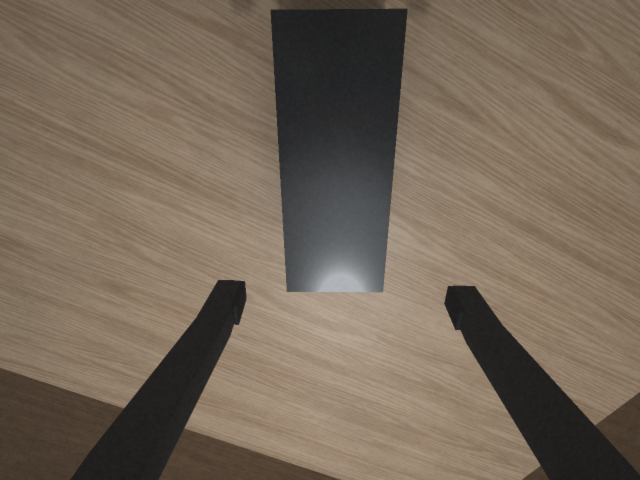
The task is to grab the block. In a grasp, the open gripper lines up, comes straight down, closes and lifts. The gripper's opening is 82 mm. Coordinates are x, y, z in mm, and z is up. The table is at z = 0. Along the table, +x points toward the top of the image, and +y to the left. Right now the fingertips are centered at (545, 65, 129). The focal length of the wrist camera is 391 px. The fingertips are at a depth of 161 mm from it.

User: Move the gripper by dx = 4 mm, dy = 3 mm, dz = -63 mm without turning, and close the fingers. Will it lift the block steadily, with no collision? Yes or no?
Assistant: Yes

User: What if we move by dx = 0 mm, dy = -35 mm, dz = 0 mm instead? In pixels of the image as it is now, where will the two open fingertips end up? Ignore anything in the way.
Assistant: (330, 290) and (530, 295)

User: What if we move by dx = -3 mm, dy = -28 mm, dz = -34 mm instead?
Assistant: (315, 254) and (483, 258)

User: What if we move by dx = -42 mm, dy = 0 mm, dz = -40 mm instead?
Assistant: (265, 309) and (414, 313)

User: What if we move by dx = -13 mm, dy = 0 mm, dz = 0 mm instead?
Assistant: (248, 314) and (440, 319)
